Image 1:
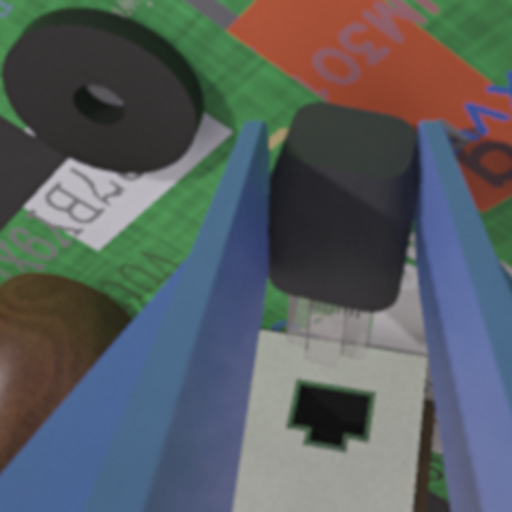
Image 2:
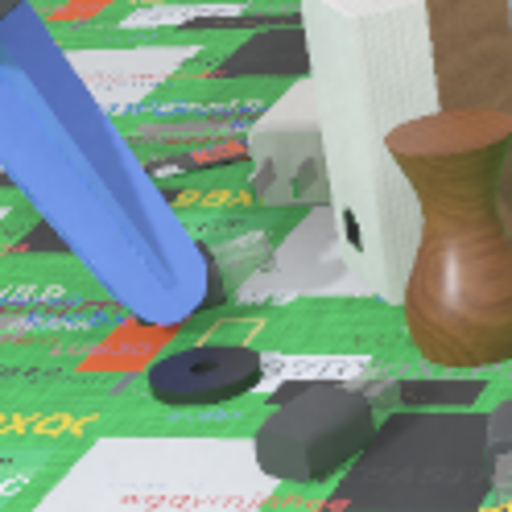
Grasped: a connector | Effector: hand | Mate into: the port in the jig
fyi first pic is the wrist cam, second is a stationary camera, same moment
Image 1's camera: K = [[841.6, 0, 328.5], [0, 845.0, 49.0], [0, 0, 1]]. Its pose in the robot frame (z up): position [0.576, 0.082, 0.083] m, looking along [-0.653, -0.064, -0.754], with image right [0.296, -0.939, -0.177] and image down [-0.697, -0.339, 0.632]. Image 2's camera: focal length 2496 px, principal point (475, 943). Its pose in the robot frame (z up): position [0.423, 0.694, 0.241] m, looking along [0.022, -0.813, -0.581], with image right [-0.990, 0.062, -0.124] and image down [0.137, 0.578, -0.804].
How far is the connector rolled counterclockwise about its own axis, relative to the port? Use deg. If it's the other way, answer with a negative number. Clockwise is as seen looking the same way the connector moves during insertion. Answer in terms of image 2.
-3

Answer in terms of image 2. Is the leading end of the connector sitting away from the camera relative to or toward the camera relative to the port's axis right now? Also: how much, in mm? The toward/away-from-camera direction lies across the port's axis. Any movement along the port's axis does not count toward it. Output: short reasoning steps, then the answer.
Image 2: tip at (269, 253), port at (352, 232)
Image 1: tip at (329, 333), port at (331, 409)
Let g be the gap along the axis, d the offset away from image 2's camera, and s the offset downward in image 2
s ≈ 0.0 mm
In image 2 it looks 22.3 mm out along the axis: 0.97 g + 0.26 d = 22.3
In image 1 it looks -0.2 mm across the axis (right is positive): 0.98 d - 0.17 s = -0.2
Solving: g = 23.0 mm, d = -0.2 mm
Answer: Toward, 0.2 mm

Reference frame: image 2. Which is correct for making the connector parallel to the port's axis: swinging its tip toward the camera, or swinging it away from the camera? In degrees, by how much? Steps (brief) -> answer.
If it were straight, the connector would be seen about 77° from end-on
It's seen about 81° from end-on
Its rear end leans 81 - 77 = 4° away from the camera, so its tip points toward the camera
Answer: Away, 4°

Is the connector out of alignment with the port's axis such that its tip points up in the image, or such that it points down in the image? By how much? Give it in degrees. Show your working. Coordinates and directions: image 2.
Tip at (269, 253)
10 mm back along its center line: (233, 265)
If it were straight, that would be at (233, 262)
The difference has a component of 2.2 px down in the image
At about 4.02 px/mm, that's 2.2 / 4.02 = 0.5 mm
Its rear end leans asin(0.5 / 10) = 3° that way, so its tip points up in the image
Answer: Up, 3°
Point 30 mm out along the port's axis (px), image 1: (331, 306)
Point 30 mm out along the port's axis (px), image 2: (244, 260)
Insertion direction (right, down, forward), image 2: [0.92, -0.31, 0.23]
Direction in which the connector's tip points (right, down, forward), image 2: [0.93, -0.34, 0.14]
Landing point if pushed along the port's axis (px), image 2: (353, 231)
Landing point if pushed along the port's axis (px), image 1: (330, 410)
